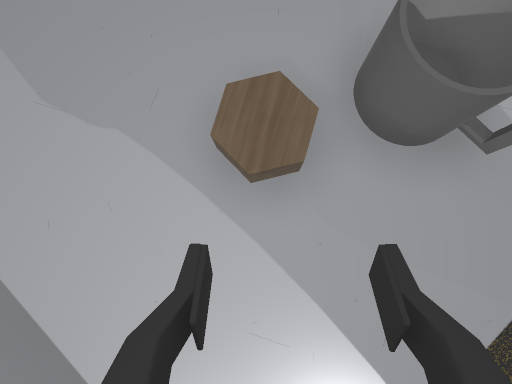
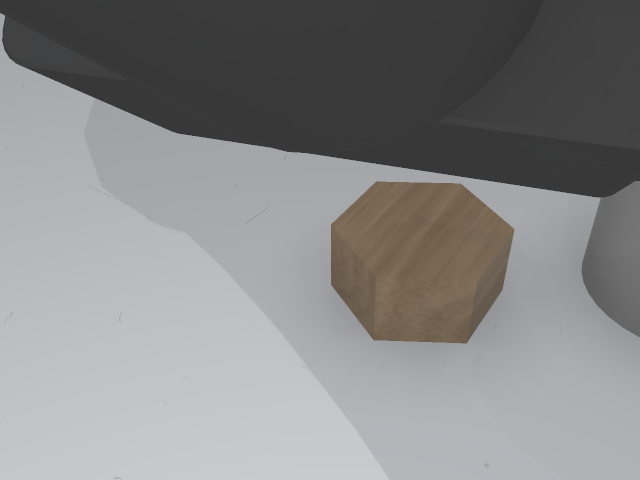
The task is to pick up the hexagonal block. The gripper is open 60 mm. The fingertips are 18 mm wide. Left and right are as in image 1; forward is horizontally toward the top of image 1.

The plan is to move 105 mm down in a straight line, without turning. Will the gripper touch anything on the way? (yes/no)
no
